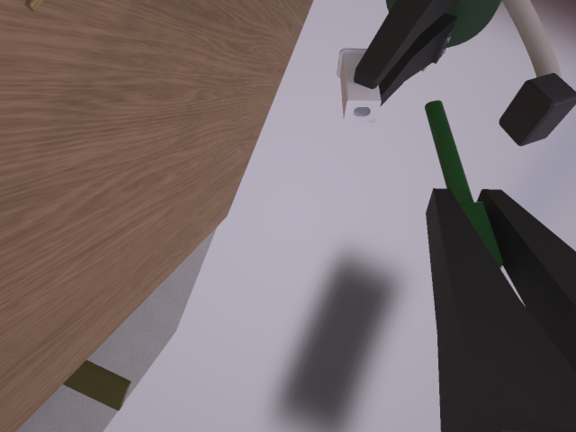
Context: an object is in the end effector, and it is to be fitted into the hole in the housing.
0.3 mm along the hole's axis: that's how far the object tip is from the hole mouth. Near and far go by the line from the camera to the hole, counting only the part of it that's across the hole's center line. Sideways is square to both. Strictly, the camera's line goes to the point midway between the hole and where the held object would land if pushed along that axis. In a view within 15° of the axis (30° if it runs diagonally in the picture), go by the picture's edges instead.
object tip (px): [433, 105]
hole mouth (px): [361, 111]
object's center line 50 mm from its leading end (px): [460, 196]
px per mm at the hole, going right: 2.3
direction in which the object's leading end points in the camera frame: [0.02, -0.83, 0.56]
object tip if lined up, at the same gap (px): [361, 112]
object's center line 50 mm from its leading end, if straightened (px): [458, 199]
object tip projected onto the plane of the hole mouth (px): [433, 105]
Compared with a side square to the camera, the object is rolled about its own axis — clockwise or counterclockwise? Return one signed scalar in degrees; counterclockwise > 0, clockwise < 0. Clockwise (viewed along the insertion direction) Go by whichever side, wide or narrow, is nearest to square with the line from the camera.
-12
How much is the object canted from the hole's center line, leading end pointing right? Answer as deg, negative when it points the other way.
-1
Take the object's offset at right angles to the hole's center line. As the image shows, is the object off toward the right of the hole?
Yes
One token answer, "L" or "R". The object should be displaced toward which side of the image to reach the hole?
L
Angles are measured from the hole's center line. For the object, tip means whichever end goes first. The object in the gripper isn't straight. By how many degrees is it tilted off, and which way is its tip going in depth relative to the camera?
2°, tip away from the camera
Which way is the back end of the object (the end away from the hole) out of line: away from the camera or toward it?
Toward it
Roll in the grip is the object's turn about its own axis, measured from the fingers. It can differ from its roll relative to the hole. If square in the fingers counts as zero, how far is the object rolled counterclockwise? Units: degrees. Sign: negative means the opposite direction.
17
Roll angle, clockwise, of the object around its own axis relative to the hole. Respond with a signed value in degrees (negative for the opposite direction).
-17
